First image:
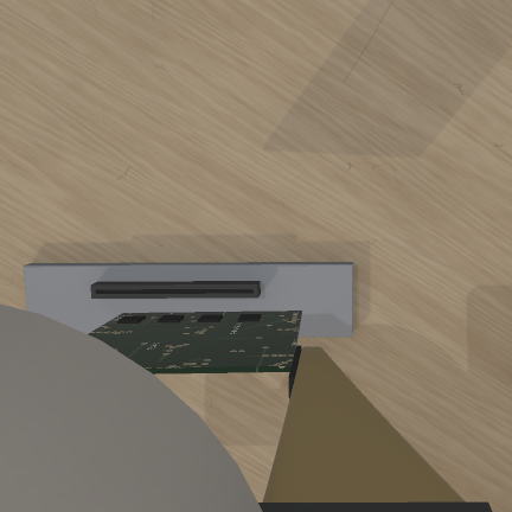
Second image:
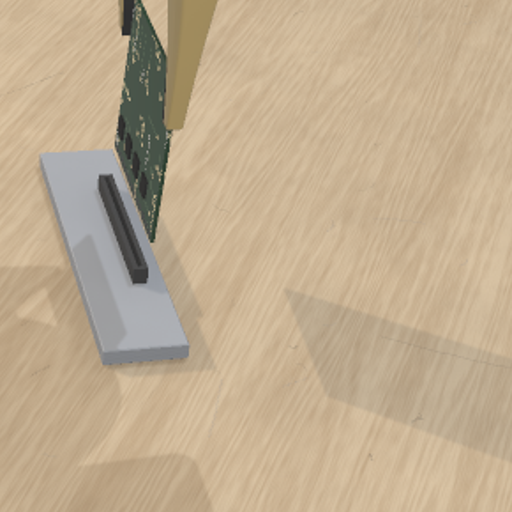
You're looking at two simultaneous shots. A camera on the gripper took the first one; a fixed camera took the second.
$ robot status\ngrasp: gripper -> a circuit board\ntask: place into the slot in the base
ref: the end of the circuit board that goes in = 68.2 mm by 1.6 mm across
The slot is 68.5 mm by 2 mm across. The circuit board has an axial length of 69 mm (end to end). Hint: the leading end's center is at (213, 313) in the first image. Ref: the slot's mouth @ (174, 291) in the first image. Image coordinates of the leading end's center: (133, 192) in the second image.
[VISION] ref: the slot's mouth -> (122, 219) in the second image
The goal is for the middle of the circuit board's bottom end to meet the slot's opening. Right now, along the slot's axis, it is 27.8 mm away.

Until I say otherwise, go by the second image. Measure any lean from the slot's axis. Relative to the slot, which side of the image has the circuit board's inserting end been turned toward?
Left
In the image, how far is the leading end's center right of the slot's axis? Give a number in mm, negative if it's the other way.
3.6
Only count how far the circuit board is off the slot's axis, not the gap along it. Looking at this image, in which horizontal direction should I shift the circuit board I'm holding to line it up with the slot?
To the left.
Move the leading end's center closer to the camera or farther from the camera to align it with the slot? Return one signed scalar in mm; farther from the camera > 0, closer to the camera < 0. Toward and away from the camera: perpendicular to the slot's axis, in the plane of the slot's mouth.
23.0
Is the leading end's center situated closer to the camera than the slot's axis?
Yes
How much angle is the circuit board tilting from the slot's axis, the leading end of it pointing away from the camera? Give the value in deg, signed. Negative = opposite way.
1
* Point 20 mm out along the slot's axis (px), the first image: (159, 303)
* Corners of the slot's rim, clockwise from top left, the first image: (97, 289), (251, 289), (251, 293), (98, 294)
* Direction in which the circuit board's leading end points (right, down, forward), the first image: [-0.03, -0.08, 1.00]
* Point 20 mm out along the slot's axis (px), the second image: (125, 178)
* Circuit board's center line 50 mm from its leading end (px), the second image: (150, 82)
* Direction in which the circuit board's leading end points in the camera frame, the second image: [-0.14, 0.82, 0.56]
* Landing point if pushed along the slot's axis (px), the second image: (129, 251)
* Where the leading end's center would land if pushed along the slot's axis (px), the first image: (228, 296)
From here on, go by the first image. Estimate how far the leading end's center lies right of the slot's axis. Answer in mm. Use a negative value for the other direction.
23.2
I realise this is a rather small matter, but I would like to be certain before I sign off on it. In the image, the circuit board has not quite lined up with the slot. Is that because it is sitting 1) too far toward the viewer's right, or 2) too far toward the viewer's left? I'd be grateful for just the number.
1
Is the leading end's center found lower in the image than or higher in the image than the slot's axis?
Lower
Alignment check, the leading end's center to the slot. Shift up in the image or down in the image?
Up
